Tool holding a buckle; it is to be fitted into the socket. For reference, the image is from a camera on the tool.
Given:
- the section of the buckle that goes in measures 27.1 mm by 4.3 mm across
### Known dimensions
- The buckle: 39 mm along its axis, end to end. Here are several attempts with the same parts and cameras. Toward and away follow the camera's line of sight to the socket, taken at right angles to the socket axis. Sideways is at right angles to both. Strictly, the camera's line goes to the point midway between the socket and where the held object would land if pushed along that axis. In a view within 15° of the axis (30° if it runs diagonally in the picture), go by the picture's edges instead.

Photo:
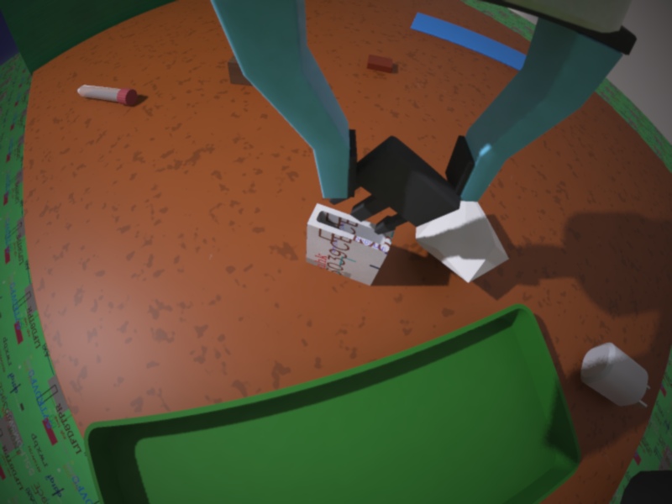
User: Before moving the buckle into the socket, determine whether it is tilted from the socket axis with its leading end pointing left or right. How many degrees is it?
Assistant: 26° left
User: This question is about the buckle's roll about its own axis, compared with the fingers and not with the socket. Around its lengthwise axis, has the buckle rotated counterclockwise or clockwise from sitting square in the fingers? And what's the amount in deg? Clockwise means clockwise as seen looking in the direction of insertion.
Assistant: 22° clockwise
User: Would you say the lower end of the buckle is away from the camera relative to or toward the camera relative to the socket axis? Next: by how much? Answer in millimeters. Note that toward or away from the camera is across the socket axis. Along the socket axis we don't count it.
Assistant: 2.2 mm away

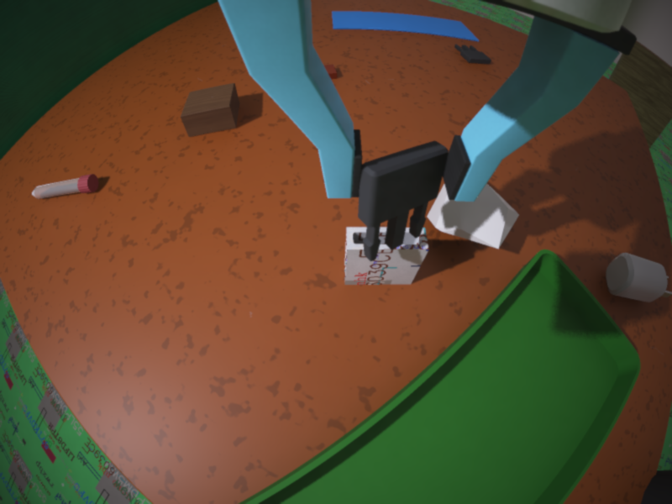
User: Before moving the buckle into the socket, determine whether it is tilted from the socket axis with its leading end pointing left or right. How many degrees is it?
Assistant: 4° right
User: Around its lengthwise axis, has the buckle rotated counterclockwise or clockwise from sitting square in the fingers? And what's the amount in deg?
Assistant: 32° counterclockwise
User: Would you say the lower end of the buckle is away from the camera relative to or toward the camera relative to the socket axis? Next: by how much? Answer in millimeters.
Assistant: 7.3 mm toward

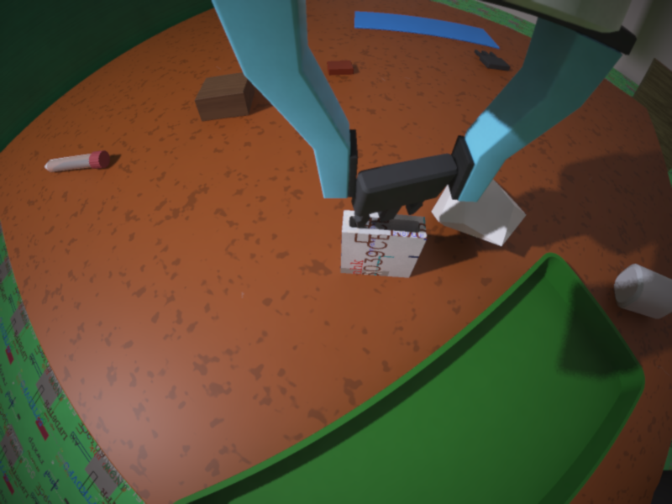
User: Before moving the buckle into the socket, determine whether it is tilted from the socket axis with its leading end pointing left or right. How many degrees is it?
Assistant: 7° left
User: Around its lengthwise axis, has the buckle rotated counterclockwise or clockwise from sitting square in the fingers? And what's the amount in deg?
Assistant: 16° counterclockwise
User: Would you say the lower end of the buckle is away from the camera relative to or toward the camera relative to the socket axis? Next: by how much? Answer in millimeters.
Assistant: 2.6 mm away

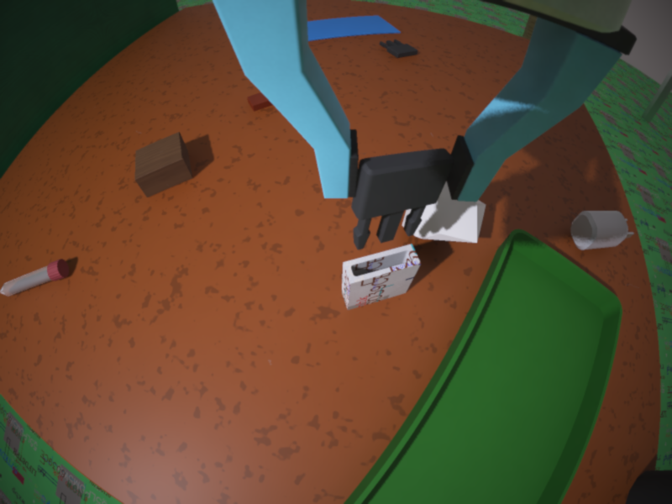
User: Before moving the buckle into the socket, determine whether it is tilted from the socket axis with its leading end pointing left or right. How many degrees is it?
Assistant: 3° left
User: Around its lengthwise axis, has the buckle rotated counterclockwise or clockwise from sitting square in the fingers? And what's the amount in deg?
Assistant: 21° counterclockwise
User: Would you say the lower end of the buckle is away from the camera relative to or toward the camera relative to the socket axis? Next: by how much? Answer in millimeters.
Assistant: 1.2 mm toward

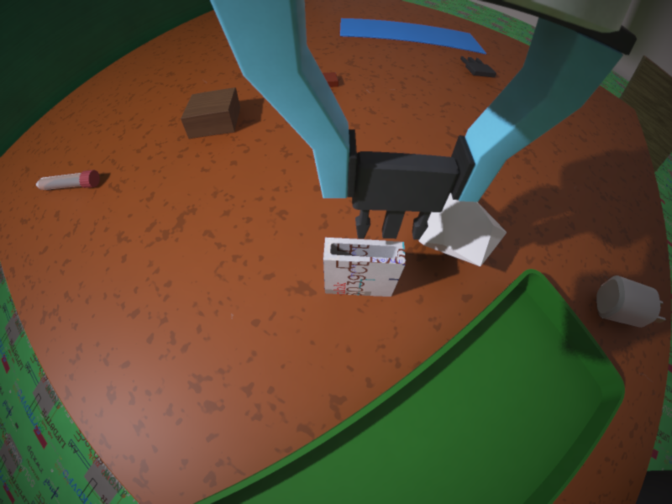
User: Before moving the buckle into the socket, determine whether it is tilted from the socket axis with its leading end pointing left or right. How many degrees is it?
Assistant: 1° left
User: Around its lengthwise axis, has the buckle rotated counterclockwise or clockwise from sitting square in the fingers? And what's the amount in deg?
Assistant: 0°
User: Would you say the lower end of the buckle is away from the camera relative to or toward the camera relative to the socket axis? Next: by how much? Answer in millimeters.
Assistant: 2.6 mm away

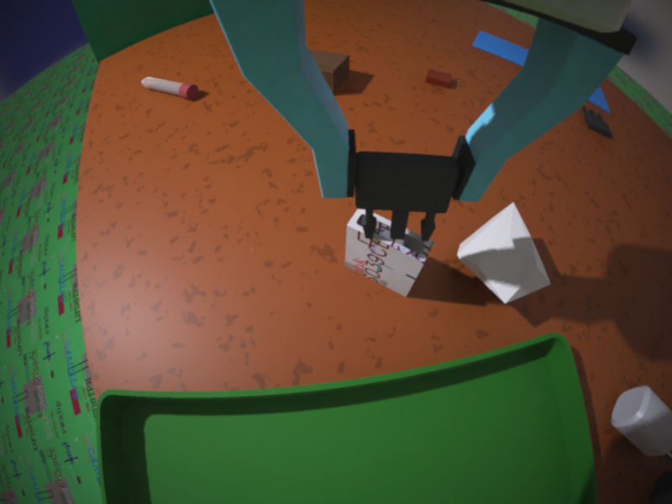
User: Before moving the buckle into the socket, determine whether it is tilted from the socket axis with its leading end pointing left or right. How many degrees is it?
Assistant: 5° right
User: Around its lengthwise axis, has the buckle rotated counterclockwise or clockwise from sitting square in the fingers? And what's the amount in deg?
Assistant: 6° clockwise
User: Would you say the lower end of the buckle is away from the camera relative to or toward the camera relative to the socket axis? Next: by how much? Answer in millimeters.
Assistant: 0.9 mm toward

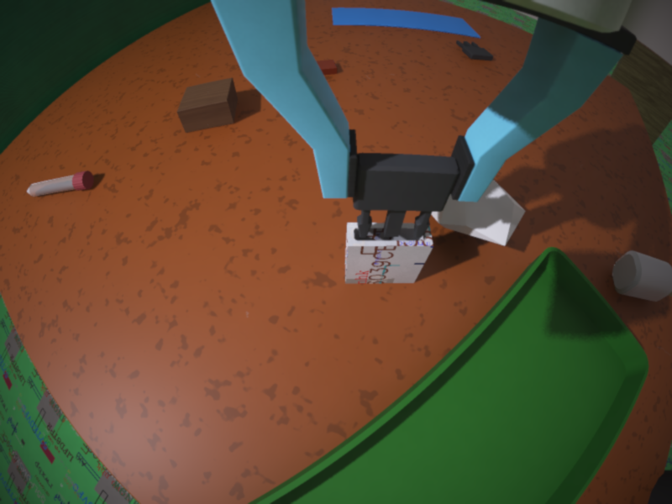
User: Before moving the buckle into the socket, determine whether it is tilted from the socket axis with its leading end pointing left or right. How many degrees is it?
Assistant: 0°
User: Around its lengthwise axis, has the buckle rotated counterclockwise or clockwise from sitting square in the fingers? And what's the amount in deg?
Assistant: 0°
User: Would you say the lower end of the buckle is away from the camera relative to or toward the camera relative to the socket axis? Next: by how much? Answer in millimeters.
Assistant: 0.0 mm

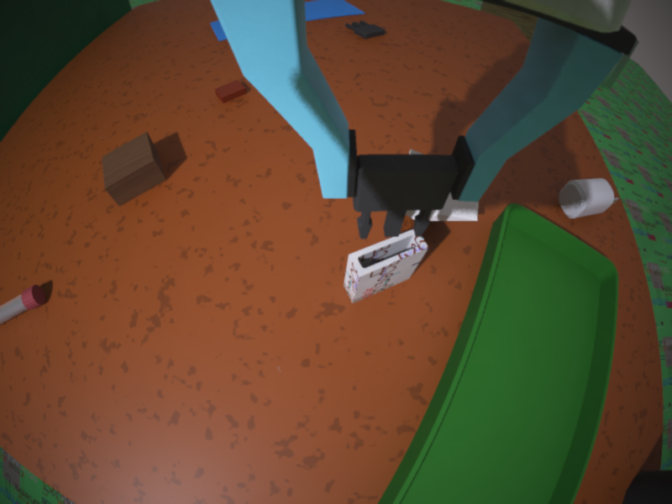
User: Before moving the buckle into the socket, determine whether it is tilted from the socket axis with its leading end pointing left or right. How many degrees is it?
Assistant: 3° right
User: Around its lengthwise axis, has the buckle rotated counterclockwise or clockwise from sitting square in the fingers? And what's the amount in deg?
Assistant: 3° counterclockwise
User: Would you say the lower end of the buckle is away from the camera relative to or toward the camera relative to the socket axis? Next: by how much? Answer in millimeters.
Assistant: 0.6 mm away
